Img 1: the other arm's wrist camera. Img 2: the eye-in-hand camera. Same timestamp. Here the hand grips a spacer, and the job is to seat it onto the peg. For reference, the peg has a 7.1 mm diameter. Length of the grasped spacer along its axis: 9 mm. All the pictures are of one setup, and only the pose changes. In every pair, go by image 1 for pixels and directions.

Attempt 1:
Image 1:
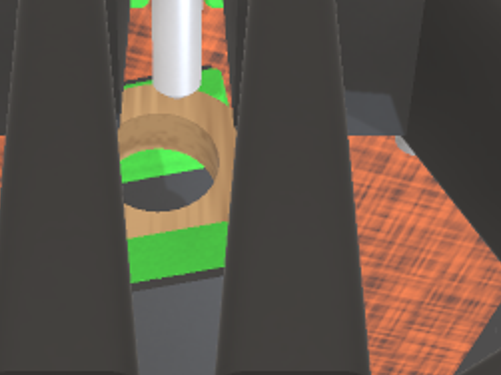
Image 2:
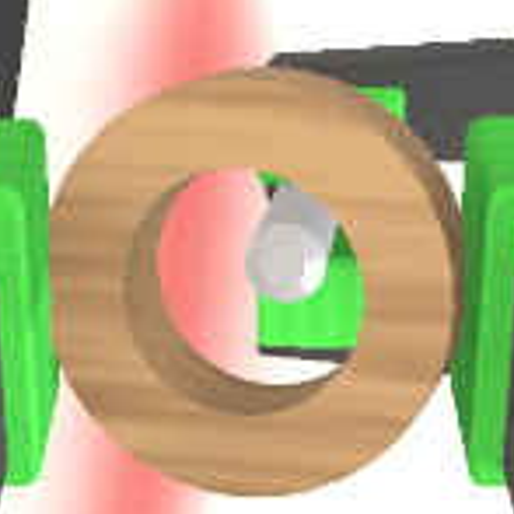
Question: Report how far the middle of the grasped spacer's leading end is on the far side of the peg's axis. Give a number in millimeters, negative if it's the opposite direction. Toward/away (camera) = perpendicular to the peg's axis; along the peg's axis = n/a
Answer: +0.1

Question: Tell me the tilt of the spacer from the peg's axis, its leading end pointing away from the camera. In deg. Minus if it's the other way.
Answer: -10
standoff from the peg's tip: 13.3 mm

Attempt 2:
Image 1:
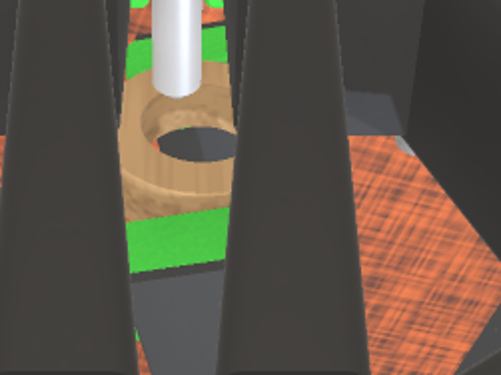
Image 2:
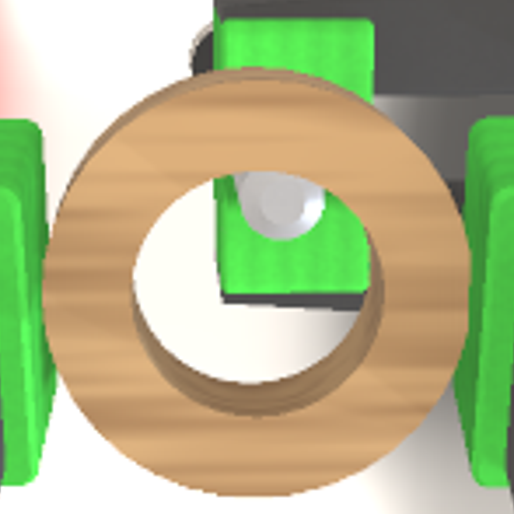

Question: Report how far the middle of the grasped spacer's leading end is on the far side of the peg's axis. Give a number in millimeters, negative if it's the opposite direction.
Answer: +3.1

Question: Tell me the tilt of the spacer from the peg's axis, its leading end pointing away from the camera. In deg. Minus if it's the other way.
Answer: 0
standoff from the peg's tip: 8.2 mm
